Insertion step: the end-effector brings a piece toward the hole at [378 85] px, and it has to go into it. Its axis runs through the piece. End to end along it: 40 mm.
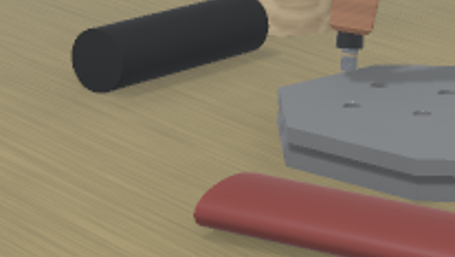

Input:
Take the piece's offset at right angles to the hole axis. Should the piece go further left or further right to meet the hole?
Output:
right
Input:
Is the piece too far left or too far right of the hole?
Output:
left
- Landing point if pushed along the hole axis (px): (347, 75)
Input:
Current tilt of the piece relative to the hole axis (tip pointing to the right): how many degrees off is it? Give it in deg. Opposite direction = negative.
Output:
-3.0
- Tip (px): (347, 71)
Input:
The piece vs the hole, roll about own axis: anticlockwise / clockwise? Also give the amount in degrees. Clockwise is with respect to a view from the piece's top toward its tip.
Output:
Can't tell exactly from this view: probably between 48.0° clockwise and 9.0° anticlockwise. A closer look or another angle would help.
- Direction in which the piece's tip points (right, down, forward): [-0.09, 0.99, 0.05]
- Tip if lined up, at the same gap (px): (378, 80)
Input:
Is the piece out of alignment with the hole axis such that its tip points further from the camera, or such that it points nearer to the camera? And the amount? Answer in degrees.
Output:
Hard to tell from this view: somewhere between 21.0° nearer and 8.0° further. I'd look again from closer, or from another side.
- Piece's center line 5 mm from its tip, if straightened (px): (348, 49)
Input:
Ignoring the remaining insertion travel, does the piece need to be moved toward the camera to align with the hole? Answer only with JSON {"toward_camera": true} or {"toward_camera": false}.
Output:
{"toward_camera": true}
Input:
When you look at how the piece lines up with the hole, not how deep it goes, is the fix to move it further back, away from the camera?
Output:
No
